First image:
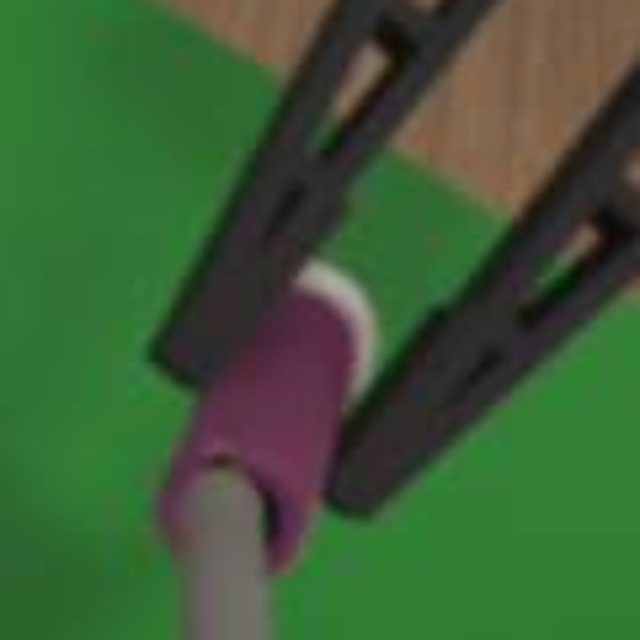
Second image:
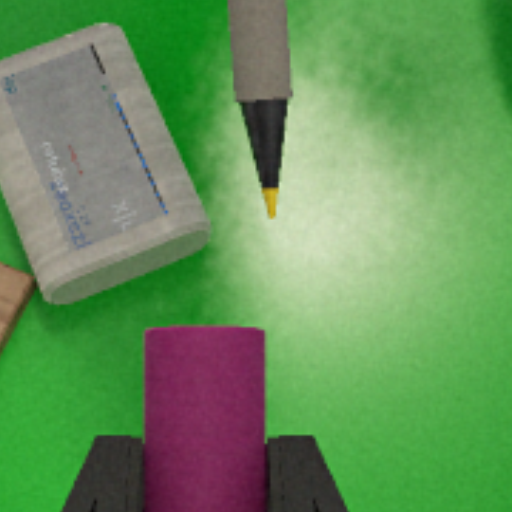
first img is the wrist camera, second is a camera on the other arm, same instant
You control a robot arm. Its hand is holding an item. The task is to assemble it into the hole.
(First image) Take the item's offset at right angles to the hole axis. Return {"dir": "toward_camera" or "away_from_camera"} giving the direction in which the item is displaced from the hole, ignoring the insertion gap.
{"dir": "toward_camera"}
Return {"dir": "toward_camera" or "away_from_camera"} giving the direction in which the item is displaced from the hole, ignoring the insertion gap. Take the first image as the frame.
{"dir": "toward_camera"}
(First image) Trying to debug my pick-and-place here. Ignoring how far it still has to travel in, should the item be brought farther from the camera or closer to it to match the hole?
Farther
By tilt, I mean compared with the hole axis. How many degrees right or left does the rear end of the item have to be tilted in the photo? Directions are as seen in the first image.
8° left.
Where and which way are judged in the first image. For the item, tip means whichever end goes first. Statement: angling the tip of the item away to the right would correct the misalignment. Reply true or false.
true
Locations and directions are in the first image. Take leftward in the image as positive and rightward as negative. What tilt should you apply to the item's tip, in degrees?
-8°
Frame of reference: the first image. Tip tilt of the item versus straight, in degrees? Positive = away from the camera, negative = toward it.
+9°
